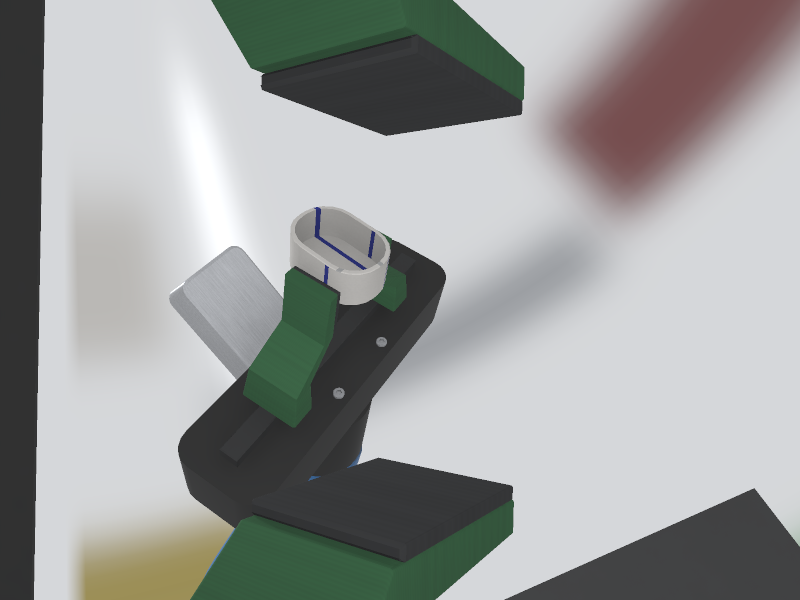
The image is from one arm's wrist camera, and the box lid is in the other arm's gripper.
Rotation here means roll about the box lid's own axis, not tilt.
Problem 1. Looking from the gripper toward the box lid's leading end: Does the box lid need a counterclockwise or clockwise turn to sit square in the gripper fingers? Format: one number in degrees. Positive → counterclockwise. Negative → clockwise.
-6.7
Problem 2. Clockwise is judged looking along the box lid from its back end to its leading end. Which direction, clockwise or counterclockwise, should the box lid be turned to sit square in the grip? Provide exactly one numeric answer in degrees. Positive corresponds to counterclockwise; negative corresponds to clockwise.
-6.7
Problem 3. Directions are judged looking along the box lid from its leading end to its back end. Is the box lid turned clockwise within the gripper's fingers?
Yes
